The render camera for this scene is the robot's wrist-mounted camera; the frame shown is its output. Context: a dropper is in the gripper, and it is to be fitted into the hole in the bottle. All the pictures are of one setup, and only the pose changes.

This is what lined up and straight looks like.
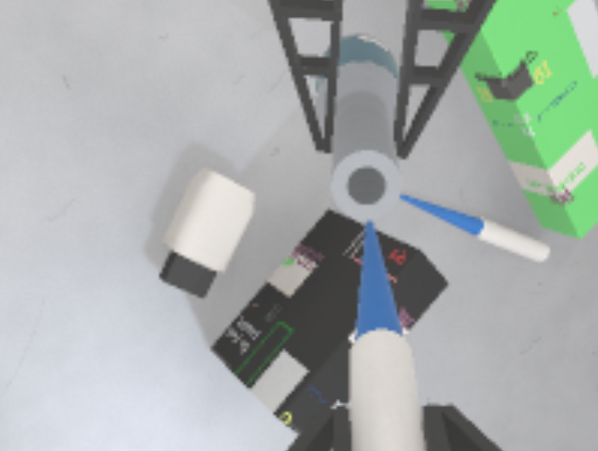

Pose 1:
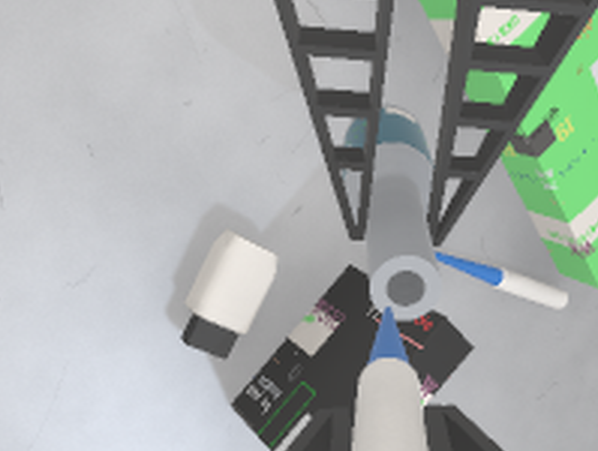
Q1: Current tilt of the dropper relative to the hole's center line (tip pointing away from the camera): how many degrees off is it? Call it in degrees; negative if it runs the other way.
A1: 16
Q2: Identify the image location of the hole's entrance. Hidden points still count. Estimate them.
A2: [405, 288]
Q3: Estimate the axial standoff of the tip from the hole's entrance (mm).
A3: 9.1

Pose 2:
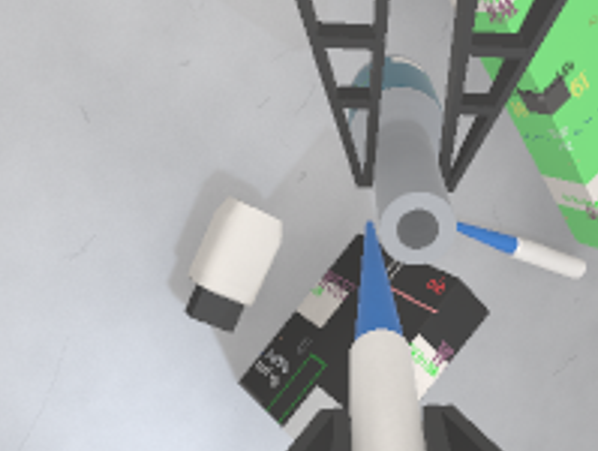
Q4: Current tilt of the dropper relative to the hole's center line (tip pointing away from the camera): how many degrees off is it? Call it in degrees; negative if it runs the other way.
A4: 0
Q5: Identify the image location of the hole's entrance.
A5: [417, 229]
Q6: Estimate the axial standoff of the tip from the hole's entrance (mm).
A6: 2.7
